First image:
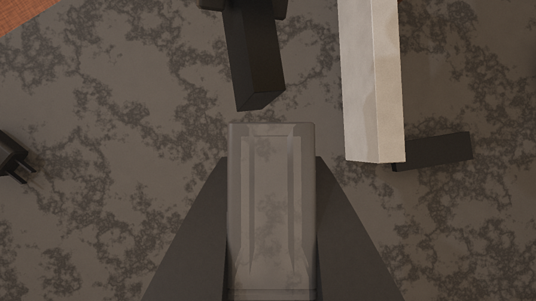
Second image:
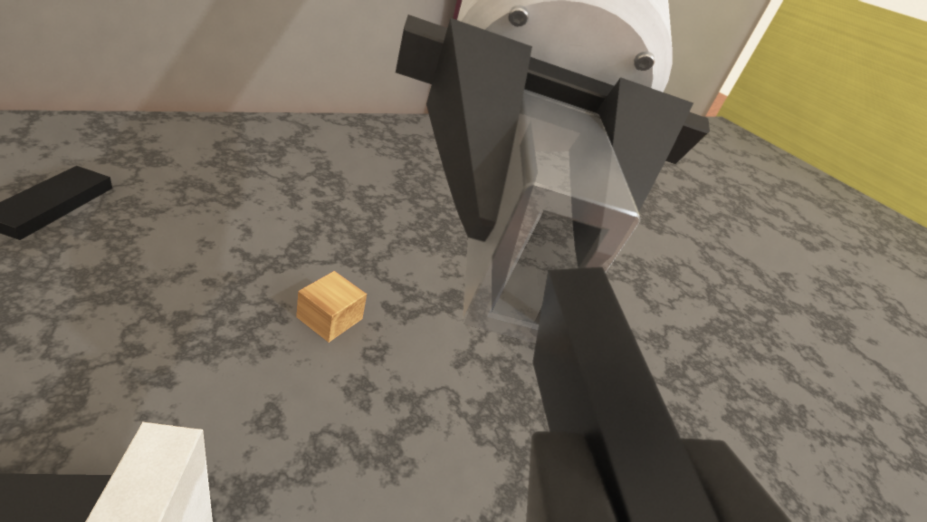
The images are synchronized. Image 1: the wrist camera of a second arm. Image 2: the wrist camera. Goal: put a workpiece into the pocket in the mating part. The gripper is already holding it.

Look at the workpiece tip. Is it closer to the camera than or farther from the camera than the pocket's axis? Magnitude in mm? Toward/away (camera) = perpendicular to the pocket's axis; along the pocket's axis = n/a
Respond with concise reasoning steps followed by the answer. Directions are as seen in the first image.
The first image: tip at [258, 102], pocket at [270, 130]
The second image: tip at [564, 317], pocket at [543, 276]
Let g be the gap along the axis, d the offset away from the first image's camera, and s the offset to the right in the first image
s ≈ -4.0 mm
In the first image it looks 9.5 mm out along the axis: 0.99 g - 0.12 d = 9.5
In the second image it looks 8.5 mm out along the axis: 0.67 g + 0.66 d - 0.34 s = 8.5
Solving: g = 9.7 mm, d = 1.0 mm
=> 1.0 mm farther
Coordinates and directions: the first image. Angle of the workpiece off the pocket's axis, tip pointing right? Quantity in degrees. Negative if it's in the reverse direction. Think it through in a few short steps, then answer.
Tip at [258, 102]
30 mm back along its center line: [245, 16]
If it were straight, that would be at [258, 15]
The difference has a component of 13.1 px left
At about 2.93 px/mm, that's 13.1 / 2.93 = 4.5 mm
Its back end leans asin(4.5 / 30) = 9° that way, so its tip points right
=> +9
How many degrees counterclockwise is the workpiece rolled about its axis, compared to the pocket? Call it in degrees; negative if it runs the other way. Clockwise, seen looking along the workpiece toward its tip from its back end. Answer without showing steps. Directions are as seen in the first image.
+17
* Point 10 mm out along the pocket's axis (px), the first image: [270, 100]
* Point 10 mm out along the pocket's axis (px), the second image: [547, 311]
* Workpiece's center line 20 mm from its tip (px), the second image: [594, 408]
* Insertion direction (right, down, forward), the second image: [0.05, -0.63, 0.77]
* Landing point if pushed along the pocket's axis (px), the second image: [559, 284]
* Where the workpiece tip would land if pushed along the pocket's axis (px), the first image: [258, 131]
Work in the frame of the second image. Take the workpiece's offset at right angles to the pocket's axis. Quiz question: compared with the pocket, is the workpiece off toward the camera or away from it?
Away from it
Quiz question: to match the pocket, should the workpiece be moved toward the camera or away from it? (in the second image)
Toward it
